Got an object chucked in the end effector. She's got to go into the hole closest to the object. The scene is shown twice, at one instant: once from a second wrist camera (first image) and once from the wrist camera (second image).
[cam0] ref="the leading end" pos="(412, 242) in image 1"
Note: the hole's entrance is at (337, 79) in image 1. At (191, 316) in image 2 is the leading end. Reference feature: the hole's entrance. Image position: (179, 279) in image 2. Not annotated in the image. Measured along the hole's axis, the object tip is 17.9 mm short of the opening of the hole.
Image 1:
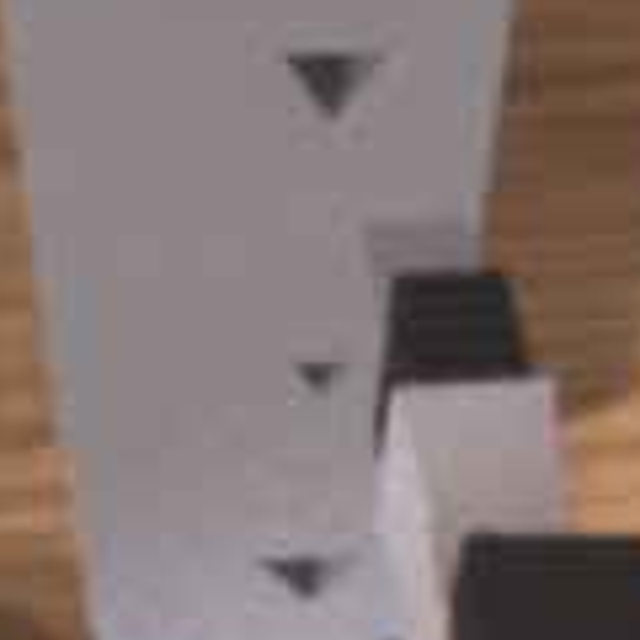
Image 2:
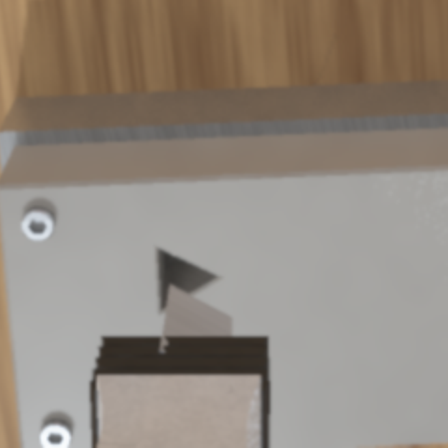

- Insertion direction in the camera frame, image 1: [-0.11, -0.67, 0.73]
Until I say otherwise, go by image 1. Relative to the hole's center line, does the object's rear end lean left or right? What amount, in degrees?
2° right
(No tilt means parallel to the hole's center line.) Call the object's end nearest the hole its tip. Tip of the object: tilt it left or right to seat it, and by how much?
Right by 2°
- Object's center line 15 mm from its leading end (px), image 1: (443, 381)
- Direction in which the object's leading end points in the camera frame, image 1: [-0.14, -0.64, 0.76]
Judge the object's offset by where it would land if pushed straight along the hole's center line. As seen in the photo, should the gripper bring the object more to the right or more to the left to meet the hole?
It should bring it more to the left.
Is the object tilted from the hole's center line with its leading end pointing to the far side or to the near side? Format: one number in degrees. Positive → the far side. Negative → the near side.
2
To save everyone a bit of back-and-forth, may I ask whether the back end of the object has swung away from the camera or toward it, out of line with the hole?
Toward
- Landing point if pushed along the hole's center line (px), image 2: (193, 248)
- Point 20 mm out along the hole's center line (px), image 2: (174, 360)
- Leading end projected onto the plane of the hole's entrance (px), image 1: (388, 96)
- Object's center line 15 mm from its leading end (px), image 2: (183, 385)
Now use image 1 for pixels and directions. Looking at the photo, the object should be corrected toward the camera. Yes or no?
Yes
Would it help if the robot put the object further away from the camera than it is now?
No
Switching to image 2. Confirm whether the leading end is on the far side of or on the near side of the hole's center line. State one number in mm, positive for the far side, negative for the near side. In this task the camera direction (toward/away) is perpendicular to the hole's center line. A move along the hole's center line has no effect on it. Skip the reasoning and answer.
-4.8
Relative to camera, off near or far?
Near
